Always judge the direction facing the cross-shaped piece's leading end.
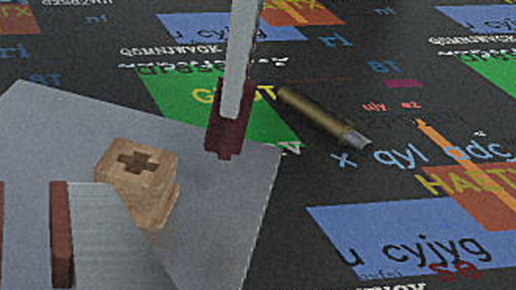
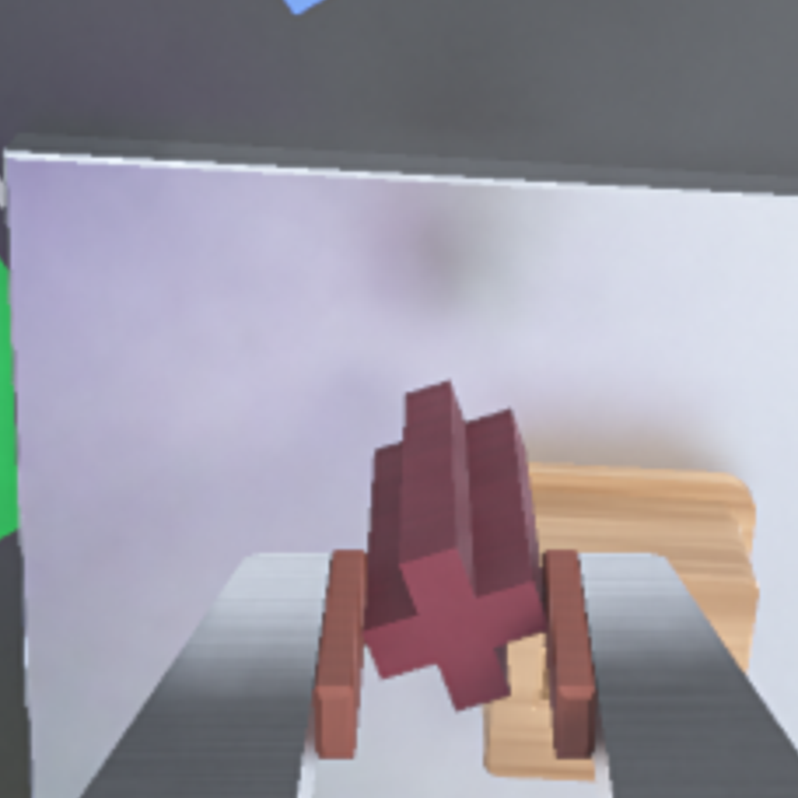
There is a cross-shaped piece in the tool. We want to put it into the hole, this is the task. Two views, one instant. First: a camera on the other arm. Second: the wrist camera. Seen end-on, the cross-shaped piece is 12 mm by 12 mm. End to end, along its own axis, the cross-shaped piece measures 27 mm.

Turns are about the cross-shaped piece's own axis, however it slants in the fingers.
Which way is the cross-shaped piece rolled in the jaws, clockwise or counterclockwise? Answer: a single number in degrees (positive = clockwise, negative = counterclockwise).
18.0
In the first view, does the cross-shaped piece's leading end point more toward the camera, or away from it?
away
